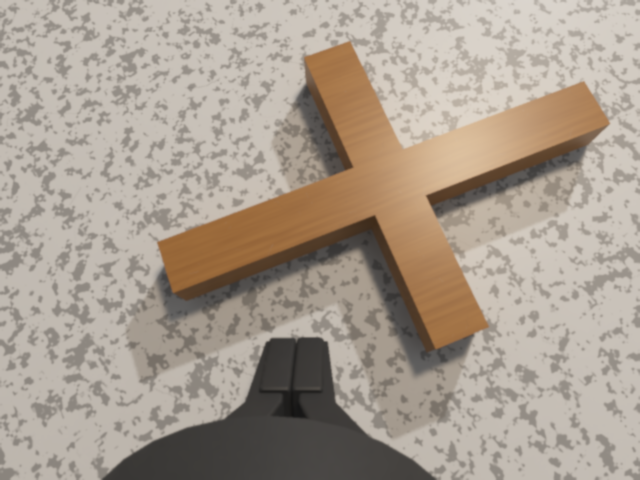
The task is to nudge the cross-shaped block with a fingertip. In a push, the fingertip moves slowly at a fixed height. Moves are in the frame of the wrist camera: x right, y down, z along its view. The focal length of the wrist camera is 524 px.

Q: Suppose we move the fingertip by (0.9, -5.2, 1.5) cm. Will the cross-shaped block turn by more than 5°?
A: Yes.

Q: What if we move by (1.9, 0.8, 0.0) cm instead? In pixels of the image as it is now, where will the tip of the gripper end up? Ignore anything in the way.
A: (359, 388)

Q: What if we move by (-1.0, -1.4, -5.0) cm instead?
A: (239, 351)

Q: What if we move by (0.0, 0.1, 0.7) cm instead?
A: (298, 359)
